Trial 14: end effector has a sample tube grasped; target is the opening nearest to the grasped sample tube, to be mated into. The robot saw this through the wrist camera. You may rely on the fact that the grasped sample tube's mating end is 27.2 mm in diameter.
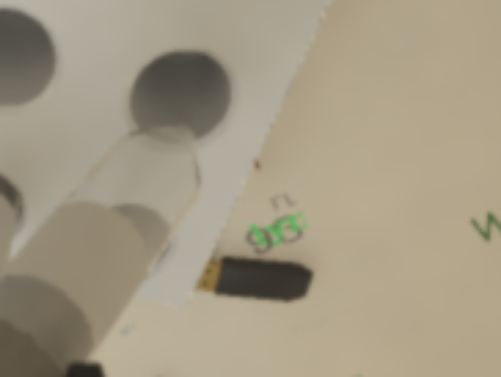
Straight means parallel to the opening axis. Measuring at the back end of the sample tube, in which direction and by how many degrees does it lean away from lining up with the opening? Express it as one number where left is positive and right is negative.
+20°
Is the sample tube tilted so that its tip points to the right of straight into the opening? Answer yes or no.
yes
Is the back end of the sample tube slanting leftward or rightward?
It slants leftward.
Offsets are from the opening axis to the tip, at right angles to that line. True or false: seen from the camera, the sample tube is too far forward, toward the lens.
False
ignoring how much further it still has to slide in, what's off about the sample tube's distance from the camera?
it's too far
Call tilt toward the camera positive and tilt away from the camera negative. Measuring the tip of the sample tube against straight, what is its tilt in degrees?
-5°
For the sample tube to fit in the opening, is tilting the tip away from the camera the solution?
No
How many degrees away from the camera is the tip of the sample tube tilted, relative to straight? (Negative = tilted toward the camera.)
5°
